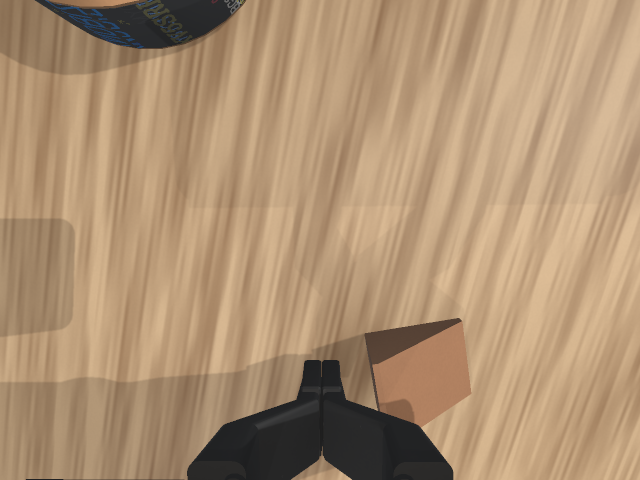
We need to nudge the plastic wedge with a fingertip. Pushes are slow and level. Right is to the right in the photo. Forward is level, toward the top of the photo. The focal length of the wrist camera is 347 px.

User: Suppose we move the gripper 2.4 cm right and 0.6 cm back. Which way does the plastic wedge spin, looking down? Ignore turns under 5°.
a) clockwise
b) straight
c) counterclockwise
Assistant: c

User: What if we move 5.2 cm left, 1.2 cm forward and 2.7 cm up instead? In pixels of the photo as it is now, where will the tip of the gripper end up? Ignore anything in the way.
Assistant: (134, 406)

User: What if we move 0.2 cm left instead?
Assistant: (316, 392)

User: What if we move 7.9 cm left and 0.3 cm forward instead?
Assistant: (101, 380)
